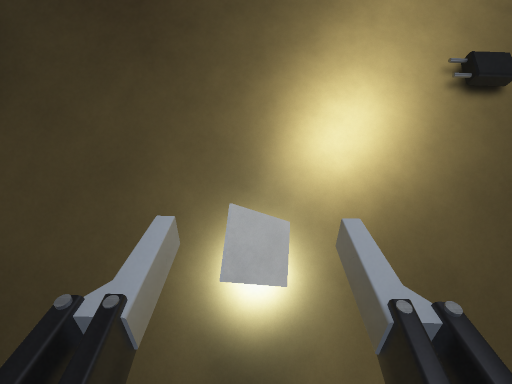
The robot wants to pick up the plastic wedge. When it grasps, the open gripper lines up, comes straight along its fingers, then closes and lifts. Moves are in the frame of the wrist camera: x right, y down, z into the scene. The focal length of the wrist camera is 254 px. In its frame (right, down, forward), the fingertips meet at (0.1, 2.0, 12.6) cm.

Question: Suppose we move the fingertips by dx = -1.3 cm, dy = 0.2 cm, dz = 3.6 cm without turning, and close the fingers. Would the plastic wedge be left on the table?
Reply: Yes
